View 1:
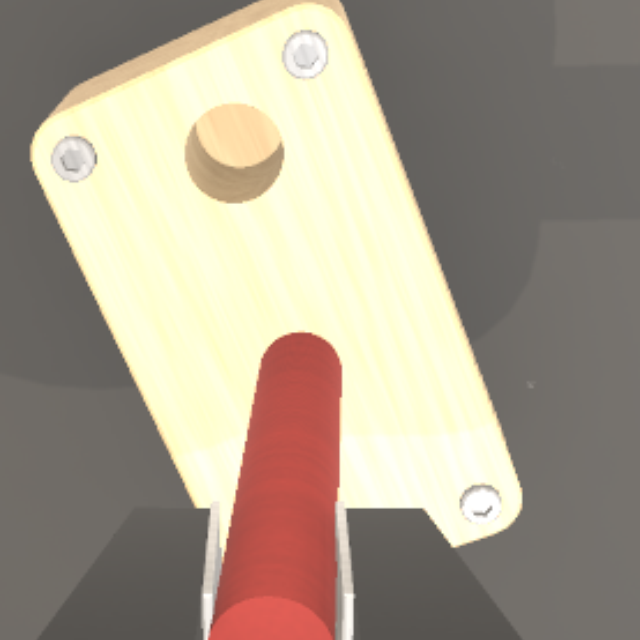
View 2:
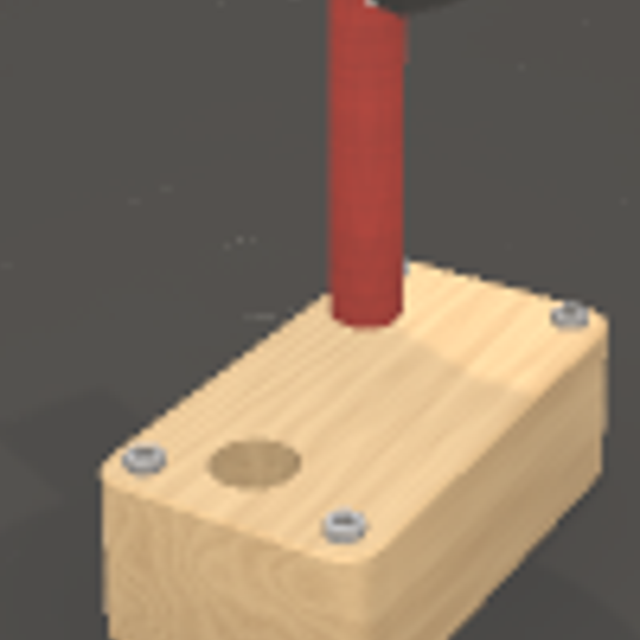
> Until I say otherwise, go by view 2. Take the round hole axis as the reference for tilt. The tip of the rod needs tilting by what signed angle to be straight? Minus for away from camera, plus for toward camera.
+2°
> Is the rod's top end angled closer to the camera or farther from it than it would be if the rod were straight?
It's angled closer to the camera.
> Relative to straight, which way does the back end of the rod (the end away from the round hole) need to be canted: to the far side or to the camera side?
Far side
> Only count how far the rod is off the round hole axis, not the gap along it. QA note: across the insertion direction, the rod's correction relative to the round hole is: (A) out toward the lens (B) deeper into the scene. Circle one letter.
A
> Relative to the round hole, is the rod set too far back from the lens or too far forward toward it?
Too far back from the lens, 20.4 mm.
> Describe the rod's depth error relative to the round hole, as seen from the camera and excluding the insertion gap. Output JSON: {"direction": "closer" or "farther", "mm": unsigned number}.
{"direction": "farther", "mm": 20.4}
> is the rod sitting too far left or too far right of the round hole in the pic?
too far right
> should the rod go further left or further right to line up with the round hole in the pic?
further left
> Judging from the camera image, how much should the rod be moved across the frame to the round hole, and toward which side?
14.9 mm toward the left
